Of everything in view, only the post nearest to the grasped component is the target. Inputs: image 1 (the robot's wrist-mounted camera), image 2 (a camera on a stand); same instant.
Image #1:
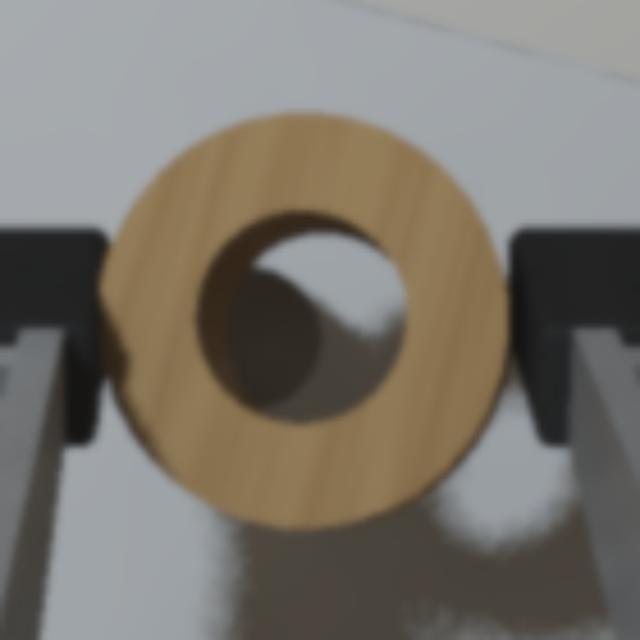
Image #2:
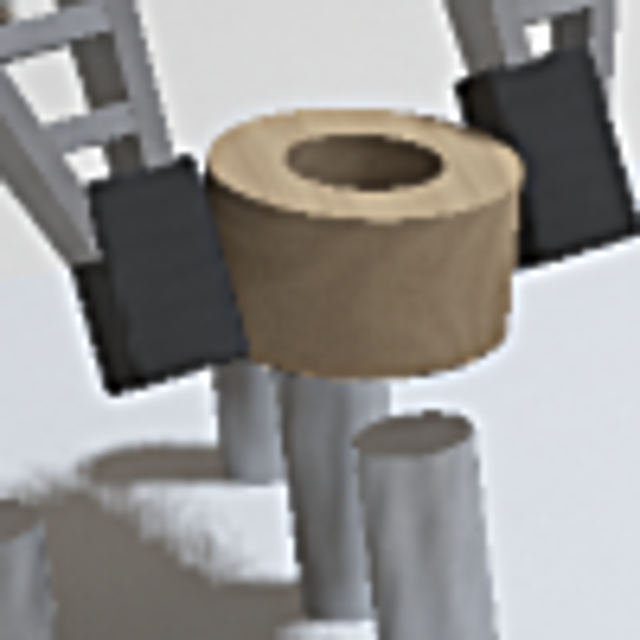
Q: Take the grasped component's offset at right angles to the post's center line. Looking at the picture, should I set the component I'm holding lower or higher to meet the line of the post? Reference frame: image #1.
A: lower
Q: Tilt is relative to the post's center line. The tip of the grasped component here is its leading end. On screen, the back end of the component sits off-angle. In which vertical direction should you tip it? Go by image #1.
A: Down
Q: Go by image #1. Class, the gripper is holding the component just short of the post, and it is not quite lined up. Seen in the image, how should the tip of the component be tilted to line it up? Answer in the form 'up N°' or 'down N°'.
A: up 6°
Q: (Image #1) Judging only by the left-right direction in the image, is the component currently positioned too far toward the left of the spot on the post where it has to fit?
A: No
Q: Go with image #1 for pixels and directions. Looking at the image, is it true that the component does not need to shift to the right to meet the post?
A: Yes
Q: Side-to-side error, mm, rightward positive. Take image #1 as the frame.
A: 4.3 mm
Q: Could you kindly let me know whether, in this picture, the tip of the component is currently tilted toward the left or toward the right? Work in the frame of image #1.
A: The tip is tilted toward the right.
